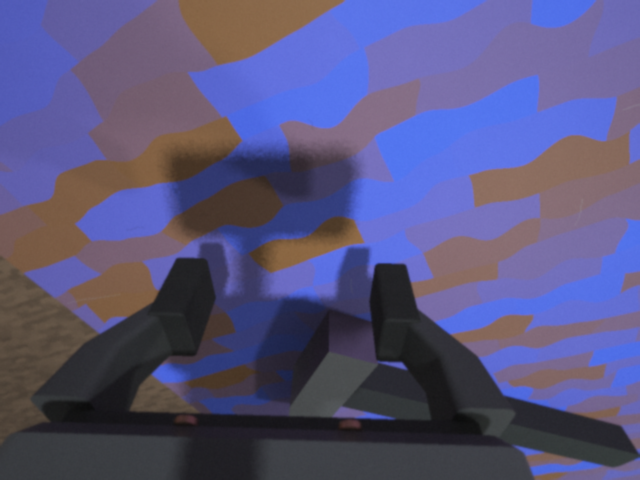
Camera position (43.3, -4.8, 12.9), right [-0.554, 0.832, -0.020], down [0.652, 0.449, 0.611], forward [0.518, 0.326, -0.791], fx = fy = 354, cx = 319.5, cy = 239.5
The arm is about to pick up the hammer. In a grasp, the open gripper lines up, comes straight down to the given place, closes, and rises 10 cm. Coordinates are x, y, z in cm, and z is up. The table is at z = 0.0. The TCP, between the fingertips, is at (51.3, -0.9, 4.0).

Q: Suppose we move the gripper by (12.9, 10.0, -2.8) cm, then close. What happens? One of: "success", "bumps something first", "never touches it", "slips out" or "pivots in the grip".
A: pivots in the grip

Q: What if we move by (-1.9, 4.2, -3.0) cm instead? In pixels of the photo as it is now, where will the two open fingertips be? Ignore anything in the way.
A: (339, 244) and (469, 248)

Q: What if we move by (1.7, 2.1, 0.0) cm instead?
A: (245, 326) and (387, 330)

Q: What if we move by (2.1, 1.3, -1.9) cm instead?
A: (232, 289) and (360, 292)
